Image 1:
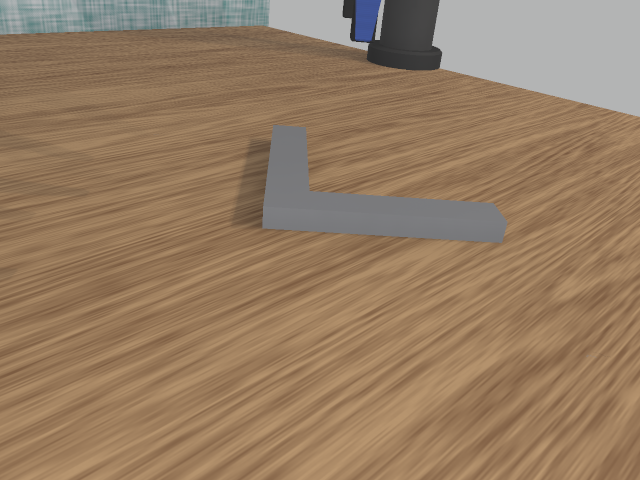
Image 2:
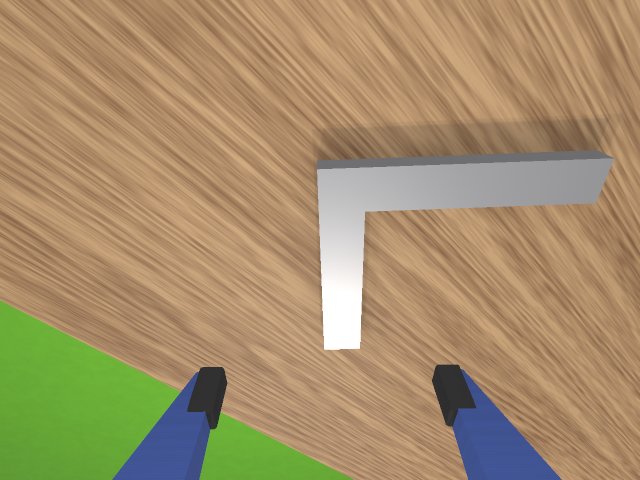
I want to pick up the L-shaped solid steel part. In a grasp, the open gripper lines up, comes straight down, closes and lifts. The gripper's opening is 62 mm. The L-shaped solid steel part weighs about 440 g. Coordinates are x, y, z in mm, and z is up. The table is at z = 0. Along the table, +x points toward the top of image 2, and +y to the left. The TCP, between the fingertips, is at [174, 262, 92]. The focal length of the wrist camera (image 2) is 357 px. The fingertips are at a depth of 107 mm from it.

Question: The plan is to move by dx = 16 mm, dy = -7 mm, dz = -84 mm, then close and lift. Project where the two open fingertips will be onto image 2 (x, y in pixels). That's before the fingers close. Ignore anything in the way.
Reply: [272, 201] and [402, 201]

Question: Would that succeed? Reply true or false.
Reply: false

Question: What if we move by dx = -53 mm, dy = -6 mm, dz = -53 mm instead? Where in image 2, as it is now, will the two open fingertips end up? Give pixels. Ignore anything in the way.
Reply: [275, 352] and [398, 351]

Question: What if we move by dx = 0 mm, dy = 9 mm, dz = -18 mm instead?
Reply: [211, 329] and [392, 327]

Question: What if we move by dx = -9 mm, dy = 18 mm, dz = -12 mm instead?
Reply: [182, 361] and [365, 360]

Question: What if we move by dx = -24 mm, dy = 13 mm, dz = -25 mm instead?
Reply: [214, 360] and [371, 358]

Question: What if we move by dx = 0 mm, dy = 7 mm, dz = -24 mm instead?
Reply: [221, 317] and [395, 315]

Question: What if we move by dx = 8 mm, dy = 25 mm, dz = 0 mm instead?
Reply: [135, 356] and [352, 354]

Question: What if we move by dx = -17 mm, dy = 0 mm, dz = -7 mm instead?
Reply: [237, 389] and [419, 387]

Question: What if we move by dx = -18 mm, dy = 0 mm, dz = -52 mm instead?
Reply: [255, 303] and [393, 302]
